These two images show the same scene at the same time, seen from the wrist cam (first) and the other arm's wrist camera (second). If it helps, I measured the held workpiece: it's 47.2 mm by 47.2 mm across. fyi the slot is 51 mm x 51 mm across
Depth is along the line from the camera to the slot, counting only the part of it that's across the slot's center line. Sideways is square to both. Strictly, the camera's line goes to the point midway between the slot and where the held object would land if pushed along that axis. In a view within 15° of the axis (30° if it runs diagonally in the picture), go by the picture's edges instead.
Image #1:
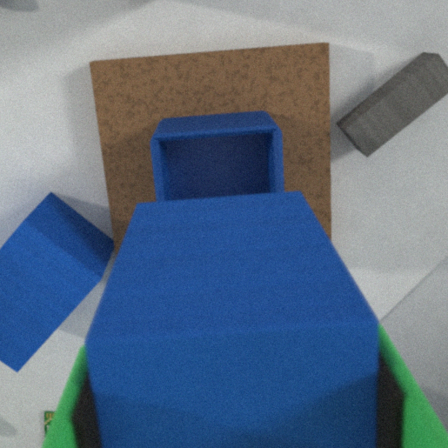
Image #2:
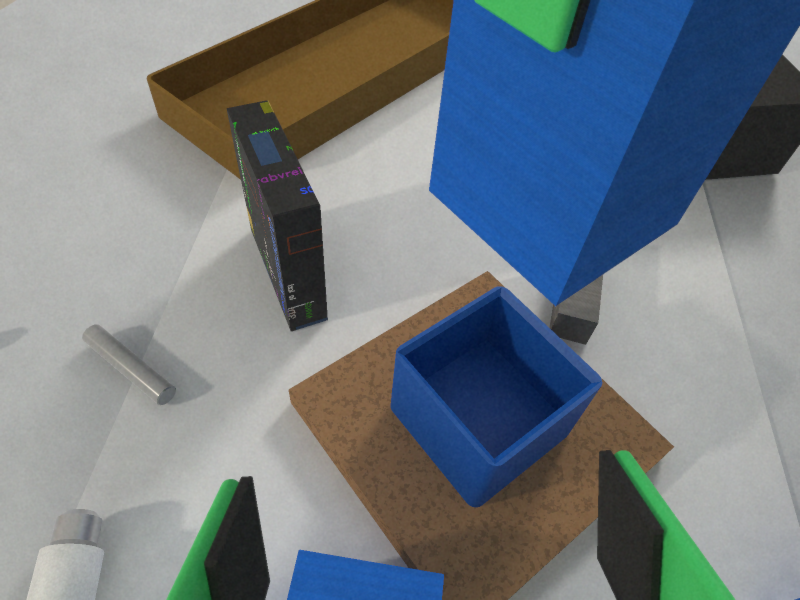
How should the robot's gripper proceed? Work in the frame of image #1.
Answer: It's lined up and straight, so slide it straight in.
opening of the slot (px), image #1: x=219, y=193
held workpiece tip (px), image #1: x=224, y=270
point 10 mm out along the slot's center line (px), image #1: x=220, y=199
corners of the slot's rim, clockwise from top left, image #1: x=158, y=142, x=273, y=133, x=278, y=240, x=169, y=249
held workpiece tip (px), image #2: x=552, y=208
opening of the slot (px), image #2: x=498, y=366
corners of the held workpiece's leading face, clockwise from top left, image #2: x=428, y=191, x=549, y=131, x=677, y=225, x=555, y=307
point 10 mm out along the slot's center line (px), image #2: x=503, y=352
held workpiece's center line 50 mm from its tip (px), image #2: x=617, y=28
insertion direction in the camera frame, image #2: [-0.06, 0.60, 0.80]
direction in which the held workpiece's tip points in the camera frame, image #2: [-0.06, 0.60, 0.80]
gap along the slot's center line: 83.0 mm
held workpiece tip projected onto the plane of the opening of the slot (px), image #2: x=494, y=366
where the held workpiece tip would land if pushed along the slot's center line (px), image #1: x=217, y=191
